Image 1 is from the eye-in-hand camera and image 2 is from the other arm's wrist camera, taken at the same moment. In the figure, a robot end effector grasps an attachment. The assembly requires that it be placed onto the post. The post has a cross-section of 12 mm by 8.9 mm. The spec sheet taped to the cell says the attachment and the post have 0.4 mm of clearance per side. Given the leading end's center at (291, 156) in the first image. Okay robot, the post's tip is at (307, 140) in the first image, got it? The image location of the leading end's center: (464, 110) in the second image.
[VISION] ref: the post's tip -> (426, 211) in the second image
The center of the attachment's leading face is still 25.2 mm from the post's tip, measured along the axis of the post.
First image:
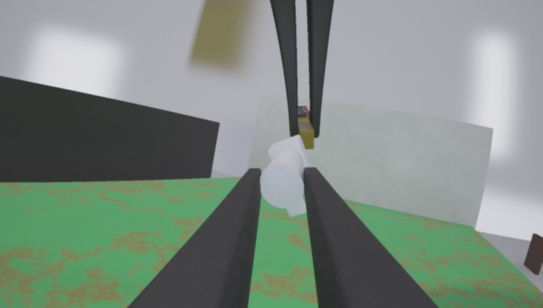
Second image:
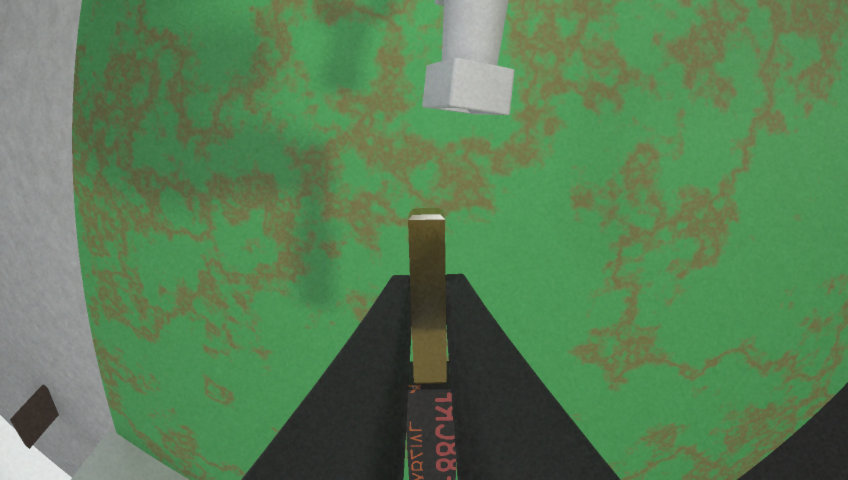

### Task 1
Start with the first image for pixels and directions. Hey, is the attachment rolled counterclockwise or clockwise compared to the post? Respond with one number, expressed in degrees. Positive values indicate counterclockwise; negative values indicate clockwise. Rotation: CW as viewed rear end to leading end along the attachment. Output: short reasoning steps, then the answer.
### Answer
Across its leading end, its midline runs from (277, 160) to (306, 151)
Matched to the post, that would run from (276, 155) to (307, 156)
So it's rolled about 21° counterclockwise
Answer: 21
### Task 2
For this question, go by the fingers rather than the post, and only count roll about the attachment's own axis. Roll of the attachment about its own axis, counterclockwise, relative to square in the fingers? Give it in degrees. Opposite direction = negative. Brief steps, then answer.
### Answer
Across its leading end, its midline runs from (277, 160) to (306, 151)
Square in the fingers, that would run from (276, 155) to (307, 156)
So it's rolled about 21° counterclockwise
Answer: 21
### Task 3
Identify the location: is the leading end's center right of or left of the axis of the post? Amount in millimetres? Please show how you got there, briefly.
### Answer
Leading end at (291, 156), post at (307, 140)
Gap along the axis ≈ 25.2 mm
Pushed straight on, it lands at (290, 143)
Its miss has a component of 16.4 px left
Scale that way ≈ 1.63 px/mm
Offset = 16.4 / 1.63 = 10.1 mm
Answer: left, 10.1 mm
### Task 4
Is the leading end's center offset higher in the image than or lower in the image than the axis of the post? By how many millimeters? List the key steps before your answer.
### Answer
Leading end at (291, 156), post at (307, 140)
Gap along the axis ≈ 25.2 mm
Pushed straight on, it lands at (290, 143)
Its miss has a component of 3.6 px down in the image
Scale that way ≈ 1.59 px/mm
Offset = 3.6 / 1.59 = 2.3 mm
Answer: lower, 2.3 mm
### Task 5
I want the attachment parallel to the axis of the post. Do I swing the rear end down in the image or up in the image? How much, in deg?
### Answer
0°
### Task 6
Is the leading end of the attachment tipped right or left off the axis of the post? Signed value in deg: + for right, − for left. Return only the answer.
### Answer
7
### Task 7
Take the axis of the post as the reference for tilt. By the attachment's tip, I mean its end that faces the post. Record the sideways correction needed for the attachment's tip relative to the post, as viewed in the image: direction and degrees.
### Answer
Left, 7°
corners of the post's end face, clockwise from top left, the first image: (301, 132), (312, 132), (312, 148), (301, 148)
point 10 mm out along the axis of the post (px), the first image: (308, 144)
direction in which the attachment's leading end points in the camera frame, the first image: [0.16, -0.29, 0.94]
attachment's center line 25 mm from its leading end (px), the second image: (474, 15)
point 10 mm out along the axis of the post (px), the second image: (425, 171)
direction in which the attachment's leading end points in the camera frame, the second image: [-0.11, 0.97, 0.23]
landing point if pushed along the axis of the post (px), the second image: (465, 209)
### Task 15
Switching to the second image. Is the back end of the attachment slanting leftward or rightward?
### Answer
It slants rightward.
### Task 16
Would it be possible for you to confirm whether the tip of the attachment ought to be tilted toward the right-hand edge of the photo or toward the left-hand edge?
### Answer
It ought to be tilted toward the right-hand edge.
